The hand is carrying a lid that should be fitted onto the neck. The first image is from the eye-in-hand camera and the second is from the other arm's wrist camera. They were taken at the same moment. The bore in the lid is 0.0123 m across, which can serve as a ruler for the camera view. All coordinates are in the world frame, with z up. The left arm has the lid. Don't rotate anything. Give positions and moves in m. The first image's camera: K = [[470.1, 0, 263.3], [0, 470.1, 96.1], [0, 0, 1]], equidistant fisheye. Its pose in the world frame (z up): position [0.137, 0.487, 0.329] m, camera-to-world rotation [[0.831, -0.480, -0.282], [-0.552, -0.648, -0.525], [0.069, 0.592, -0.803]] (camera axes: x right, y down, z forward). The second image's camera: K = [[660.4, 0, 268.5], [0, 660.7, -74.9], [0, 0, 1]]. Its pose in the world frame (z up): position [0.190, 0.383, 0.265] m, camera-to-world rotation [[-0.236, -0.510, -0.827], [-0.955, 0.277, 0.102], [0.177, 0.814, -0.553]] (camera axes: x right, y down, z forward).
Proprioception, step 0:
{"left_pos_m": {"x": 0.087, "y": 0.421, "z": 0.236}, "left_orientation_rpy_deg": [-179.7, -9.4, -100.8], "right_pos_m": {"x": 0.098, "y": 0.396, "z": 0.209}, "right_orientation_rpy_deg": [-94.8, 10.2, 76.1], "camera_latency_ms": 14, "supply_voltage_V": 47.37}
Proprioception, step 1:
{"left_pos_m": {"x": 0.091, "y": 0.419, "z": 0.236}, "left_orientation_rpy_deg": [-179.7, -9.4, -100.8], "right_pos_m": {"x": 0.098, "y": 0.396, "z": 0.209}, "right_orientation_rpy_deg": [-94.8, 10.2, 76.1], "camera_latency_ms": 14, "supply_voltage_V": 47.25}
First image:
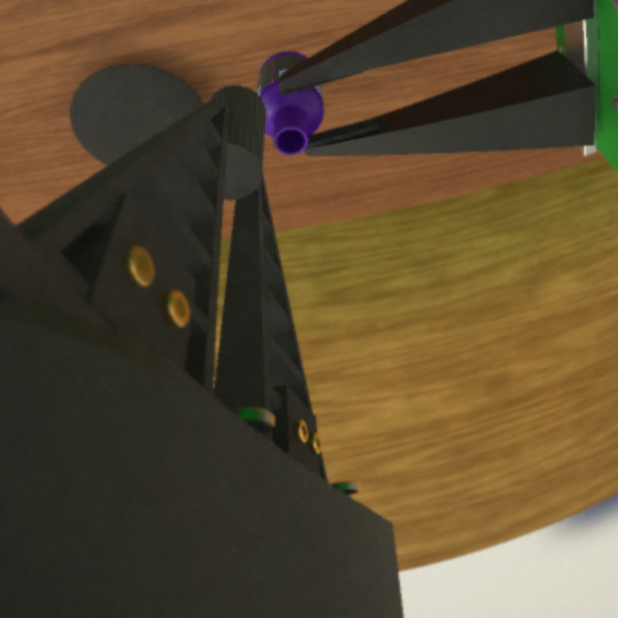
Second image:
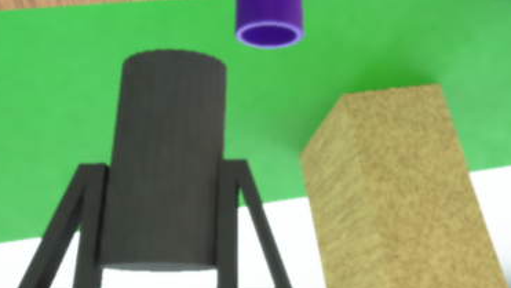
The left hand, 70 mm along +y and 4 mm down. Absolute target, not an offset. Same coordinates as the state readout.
{"x": 0.091, "y": 0.489, "z": 0.232}
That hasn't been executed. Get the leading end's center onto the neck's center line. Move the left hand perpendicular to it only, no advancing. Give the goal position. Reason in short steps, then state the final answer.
Now at {"x": 0.091, "y": 0.419, "z": 0.236}
Move by {"x": 0.007, "y": -0.018, "z": 0.003}
x: 0.091 + 0.007 = 0.098
y: 0.419 - 0.018 = 0.401
z: 0.236 + 0.003 = 0.239
Final answer: {"x": 0.098, "y": 0.401, "z": 0.239}
